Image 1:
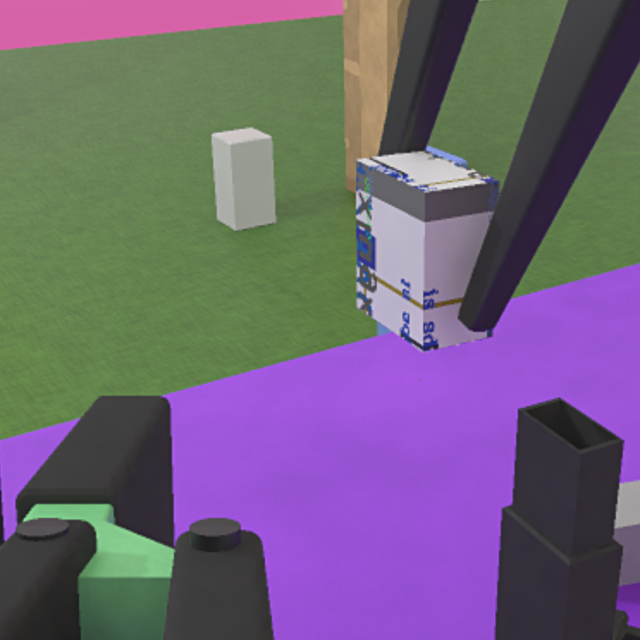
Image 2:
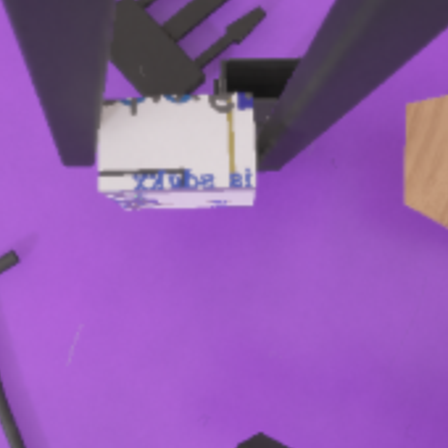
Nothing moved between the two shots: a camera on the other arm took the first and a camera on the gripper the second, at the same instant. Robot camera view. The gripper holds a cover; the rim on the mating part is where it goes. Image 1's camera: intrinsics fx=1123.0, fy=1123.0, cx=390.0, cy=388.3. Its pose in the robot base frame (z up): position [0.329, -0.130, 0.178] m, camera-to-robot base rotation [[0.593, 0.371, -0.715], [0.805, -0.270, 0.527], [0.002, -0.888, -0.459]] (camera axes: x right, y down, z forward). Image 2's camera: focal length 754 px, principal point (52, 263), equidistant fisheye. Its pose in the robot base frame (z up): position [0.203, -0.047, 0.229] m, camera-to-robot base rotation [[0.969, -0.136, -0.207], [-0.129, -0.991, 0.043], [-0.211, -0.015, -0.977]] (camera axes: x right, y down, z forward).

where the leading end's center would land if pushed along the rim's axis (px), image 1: (421, 413)
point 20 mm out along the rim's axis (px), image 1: (579, 311)

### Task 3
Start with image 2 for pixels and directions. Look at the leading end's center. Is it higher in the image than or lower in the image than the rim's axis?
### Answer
lower
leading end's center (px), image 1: (423, 322)
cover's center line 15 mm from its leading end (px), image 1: (424, 231)
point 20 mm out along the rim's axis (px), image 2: (272, 48)
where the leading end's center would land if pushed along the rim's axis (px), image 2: (190, 182)
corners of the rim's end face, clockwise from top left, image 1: (518, 408), (559, 397), (624, 440), (580, 454)
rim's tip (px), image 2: (265, 79)

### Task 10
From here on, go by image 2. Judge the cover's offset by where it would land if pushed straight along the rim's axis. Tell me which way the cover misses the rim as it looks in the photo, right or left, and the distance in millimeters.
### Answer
Left, 14.6 millimeters

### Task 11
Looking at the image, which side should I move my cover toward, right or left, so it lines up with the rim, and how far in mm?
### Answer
Right, 14.6 mm

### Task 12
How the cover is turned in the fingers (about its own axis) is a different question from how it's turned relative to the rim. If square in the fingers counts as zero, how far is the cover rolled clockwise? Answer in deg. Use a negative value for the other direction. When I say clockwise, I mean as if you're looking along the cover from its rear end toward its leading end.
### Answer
0.1
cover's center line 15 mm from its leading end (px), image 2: (181, 154)
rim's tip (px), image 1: (569, 424)
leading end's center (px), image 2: (187, 169)
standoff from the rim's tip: 16.4 mm

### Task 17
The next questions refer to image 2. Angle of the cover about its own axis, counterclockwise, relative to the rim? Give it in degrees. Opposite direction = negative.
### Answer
0.0

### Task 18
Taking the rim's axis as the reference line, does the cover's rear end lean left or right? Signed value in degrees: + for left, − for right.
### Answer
1.6

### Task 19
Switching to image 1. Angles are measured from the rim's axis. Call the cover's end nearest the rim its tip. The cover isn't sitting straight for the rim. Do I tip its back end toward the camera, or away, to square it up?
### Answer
Toward

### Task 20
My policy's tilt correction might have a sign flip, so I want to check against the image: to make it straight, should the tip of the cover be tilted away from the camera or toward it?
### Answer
The tip should be tilted away from the camera.

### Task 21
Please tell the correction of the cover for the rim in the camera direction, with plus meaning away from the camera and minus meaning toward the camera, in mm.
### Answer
-0.9 mm

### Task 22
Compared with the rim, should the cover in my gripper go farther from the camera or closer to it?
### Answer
It should go closer to the camera.
